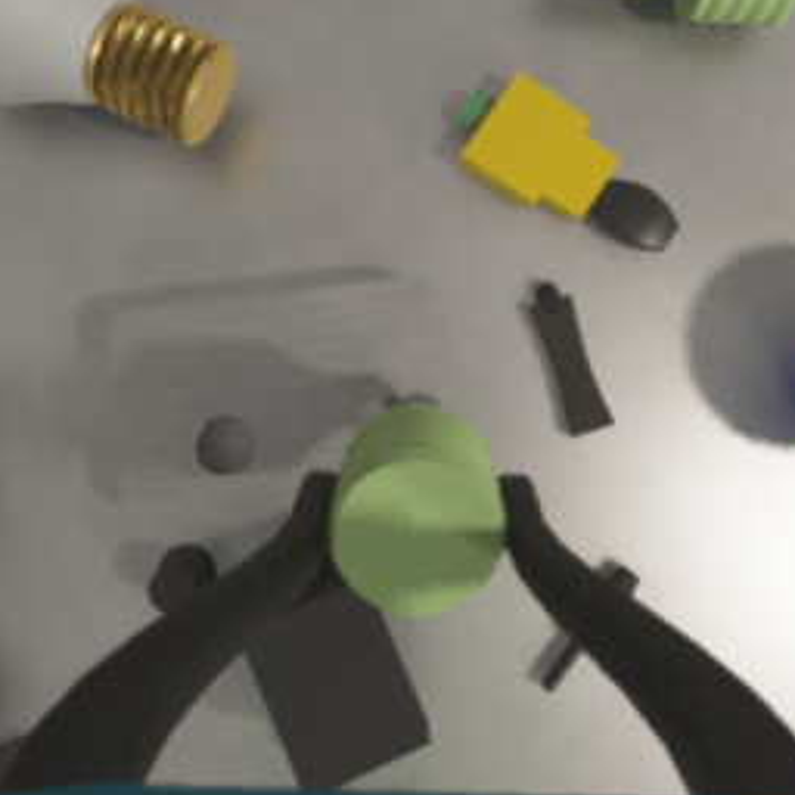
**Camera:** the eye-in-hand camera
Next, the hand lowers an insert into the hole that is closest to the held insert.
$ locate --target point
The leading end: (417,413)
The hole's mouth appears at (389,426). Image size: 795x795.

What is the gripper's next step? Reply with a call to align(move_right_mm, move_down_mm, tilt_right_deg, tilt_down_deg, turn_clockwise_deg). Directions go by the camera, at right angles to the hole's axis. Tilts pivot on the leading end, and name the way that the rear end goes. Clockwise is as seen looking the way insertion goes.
align(-6.3, 3.3, 2, -17, 0)
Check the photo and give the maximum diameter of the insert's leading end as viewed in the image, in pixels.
40 px
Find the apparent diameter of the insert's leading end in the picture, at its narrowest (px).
38 px
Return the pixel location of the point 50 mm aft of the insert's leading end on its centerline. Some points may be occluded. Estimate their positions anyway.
(416,513)
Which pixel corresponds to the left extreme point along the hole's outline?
(360,426)
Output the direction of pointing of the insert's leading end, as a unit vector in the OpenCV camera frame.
[0.03, -0.18, 0.98]
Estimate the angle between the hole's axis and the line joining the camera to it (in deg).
3°
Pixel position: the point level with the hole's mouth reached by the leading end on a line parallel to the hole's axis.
(416,412)
